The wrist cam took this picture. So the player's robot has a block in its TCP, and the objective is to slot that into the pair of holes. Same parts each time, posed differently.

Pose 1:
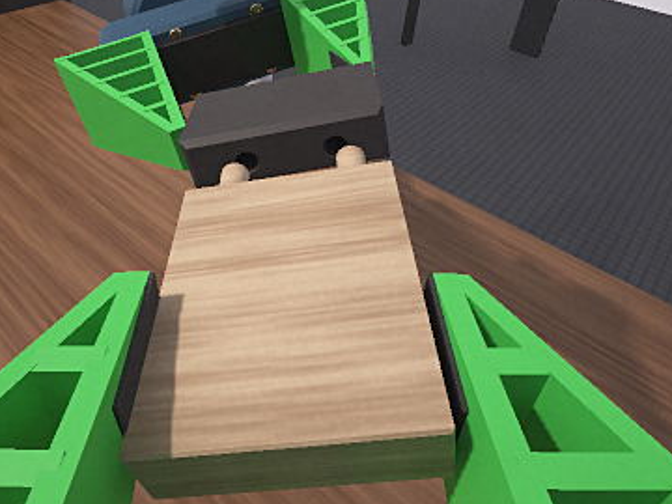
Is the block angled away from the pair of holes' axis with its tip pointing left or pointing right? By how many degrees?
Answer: Left, 1°
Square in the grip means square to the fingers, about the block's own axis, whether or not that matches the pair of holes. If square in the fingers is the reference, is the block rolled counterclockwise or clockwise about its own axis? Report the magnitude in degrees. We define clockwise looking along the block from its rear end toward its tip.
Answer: Counterclockwise, 11°
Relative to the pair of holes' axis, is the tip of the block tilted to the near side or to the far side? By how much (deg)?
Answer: Near side, 6°
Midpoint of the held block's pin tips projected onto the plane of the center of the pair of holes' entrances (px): (294, 105)
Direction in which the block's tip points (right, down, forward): [0.00, -0.61, 0.79]

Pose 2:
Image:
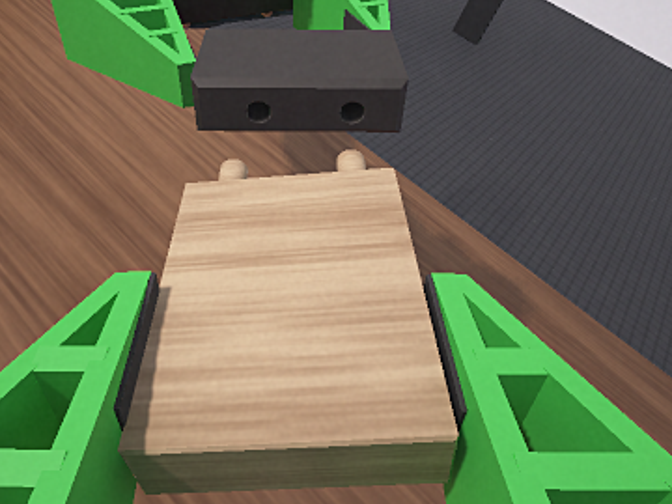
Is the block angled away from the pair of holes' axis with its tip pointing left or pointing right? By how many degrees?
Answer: 0°
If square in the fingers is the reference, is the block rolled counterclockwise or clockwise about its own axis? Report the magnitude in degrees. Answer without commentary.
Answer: Counterclockwise, 6°
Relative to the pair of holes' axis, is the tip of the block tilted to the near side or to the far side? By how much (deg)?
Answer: 0°
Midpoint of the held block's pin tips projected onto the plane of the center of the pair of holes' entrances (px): (292, 92)
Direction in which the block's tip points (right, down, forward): [0.00, -0.61, 0.79]

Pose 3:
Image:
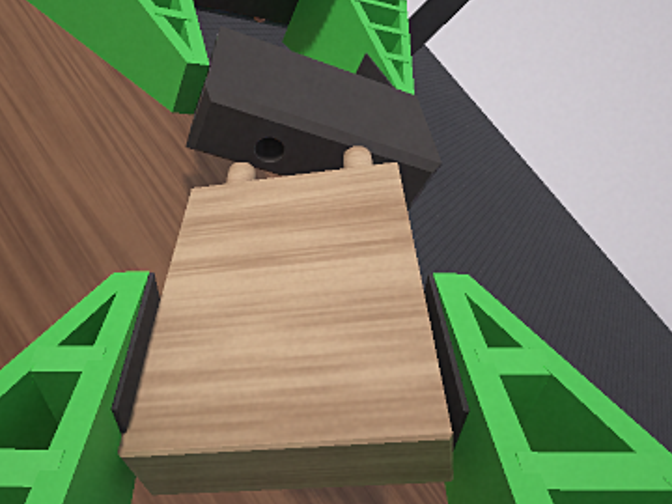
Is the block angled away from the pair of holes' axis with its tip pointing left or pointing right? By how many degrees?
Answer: Right, 2°
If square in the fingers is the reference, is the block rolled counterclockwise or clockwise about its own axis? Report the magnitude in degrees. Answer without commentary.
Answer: Counterclockwise, 11°
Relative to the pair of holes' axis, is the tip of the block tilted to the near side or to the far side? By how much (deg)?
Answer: 0°
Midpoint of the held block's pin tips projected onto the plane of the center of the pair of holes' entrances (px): (298, 149)
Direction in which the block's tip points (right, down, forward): [0.03, -0.61, 0.79]
